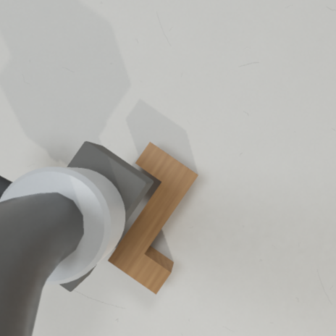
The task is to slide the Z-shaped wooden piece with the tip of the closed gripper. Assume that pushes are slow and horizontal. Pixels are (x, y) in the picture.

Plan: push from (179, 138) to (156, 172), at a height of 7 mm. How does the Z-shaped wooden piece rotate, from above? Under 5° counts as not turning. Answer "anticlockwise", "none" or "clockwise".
anticlockwise
